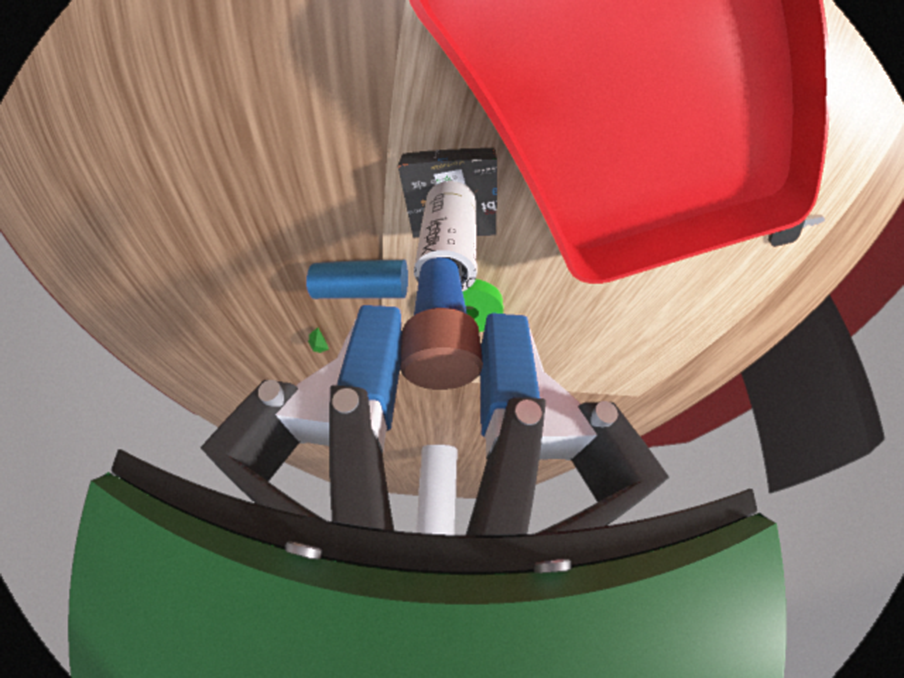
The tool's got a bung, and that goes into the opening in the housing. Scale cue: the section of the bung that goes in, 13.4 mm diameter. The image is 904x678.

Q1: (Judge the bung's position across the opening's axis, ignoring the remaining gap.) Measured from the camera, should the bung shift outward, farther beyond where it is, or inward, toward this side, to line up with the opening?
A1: Outward
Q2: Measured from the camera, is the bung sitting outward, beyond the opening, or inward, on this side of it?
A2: Inward
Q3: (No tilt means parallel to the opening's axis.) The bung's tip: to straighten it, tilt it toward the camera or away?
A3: Toward, by 2°.
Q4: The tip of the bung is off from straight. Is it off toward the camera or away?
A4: away
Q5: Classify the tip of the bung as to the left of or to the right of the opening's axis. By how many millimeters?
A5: Left, 1.8 mm
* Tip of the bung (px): [439, 271]
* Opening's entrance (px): [444, 273]
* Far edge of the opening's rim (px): [443, 289]
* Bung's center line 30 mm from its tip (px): [441, 362]
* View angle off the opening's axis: 46°
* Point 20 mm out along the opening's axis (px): [440, 330]
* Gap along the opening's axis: 0.7 mm
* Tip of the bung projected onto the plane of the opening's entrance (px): [439, 270]
